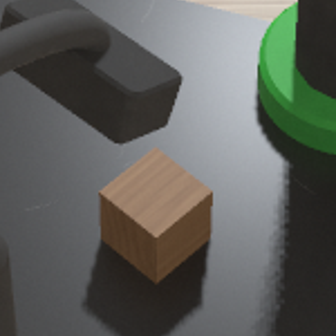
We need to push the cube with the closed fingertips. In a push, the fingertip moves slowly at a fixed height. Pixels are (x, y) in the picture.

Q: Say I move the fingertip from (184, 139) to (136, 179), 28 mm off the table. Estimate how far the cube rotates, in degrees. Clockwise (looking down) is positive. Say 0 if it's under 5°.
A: -24
